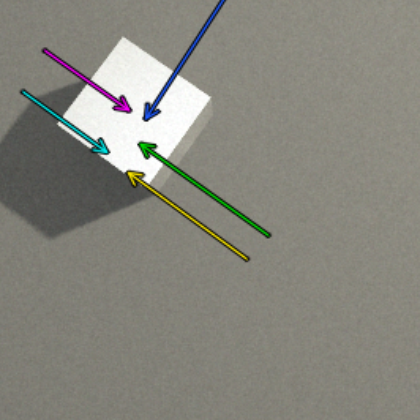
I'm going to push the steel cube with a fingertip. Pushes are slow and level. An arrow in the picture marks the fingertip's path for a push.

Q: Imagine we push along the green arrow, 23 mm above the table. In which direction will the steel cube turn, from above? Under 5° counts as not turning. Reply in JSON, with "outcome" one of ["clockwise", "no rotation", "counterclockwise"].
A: {"outcome": "clockwise"}
